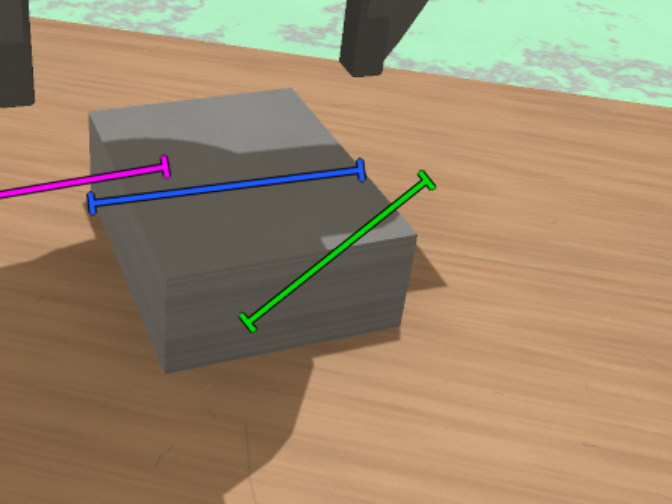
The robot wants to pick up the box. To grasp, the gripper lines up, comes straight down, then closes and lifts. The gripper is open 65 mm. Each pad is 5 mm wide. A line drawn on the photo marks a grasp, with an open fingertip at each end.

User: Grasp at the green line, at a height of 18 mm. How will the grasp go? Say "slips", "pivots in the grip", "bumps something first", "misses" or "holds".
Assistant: slips
